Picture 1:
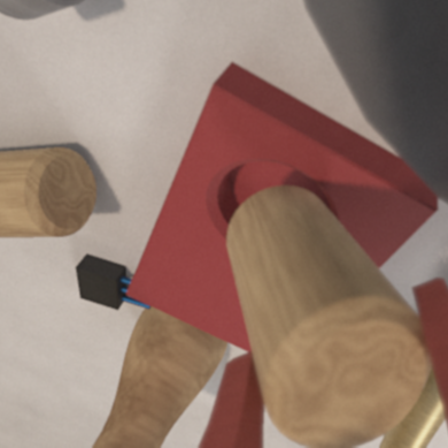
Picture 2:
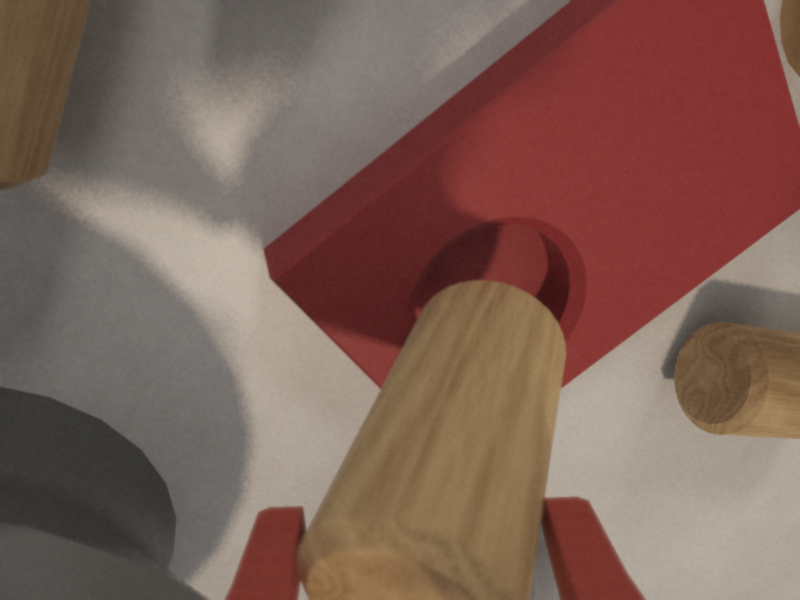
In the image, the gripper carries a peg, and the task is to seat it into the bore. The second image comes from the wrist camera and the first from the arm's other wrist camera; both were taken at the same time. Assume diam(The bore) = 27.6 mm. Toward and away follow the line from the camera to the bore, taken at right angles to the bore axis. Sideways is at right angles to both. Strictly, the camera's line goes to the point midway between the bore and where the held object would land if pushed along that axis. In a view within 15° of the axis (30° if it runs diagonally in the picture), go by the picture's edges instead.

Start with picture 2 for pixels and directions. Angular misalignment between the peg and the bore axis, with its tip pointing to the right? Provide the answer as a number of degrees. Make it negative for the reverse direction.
28

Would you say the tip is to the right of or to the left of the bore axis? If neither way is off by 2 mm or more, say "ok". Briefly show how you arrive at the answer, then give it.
Tip at [490, 339], bore at [499, 308]
Gap along the axis ≈ 7.7 mm
Pushed straight in, it lands at [471, 315]
Its miss has a component of 25.3 px to the left
Scale that way ≈ 6.18 px/mm
Offset = 25.3 / 6.18 = 4.1 mm
Answer: left
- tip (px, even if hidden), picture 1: [279, 232]
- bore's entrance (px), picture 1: [271, 215]
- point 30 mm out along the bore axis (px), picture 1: [225, 325]
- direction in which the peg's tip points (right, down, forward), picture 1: [-0.29, -0.29, 0.91]
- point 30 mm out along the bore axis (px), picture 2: [599, 421]
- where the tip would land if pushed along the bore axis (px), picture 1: [287, 209]

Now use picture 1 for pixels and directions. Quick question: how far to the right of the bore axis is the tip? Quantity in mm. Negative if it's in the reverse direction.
3.0

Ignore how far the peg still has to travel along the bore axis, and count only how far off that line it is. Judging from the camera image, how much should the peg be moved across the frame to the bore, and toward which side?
3.0 mm toward the left

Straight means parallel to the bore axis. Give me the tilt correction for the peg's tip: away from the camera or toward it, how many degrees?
Toward the camera, 28°

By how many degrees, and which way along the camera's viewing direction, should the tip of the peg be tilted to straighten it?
28° toward the camera
